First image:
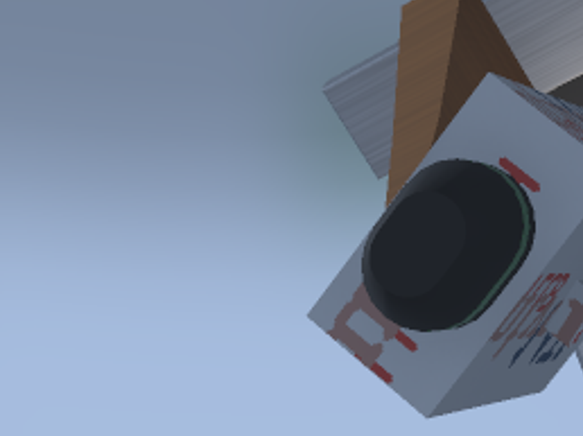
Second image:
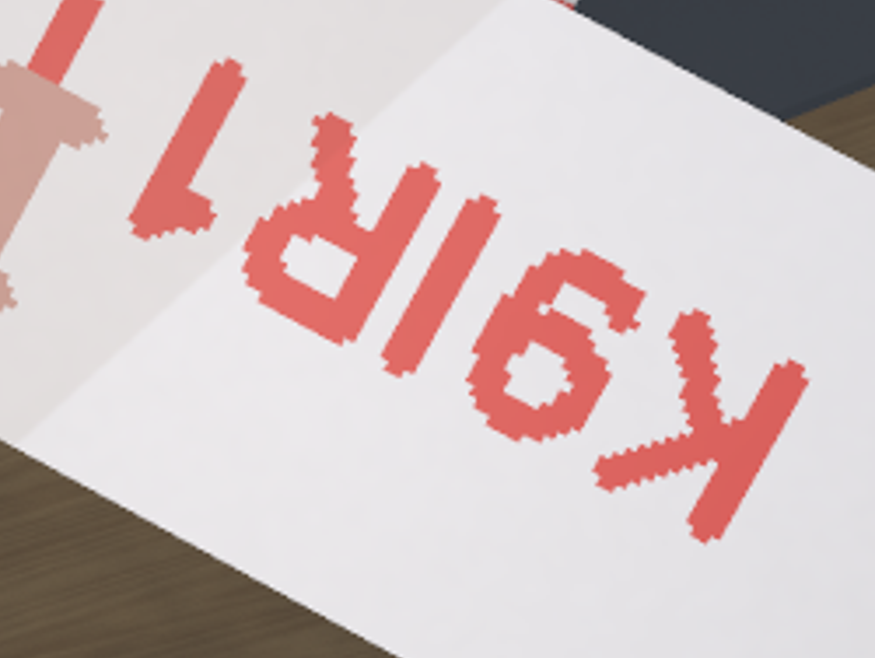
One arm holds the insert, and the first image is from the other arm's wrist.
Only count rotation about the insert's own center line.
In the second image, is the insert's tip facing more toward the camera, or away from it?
away
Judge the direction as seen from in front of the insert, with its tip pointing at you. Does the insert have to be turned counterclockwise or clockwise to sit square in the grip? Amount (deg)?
27° clockwise
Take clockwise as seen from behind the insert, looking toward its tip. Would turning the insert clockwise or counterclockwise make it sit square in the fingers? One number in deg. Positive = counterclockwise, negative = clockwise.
27
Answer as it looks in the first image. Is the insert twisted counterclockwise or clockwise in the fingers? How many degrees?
27° counterclockwise
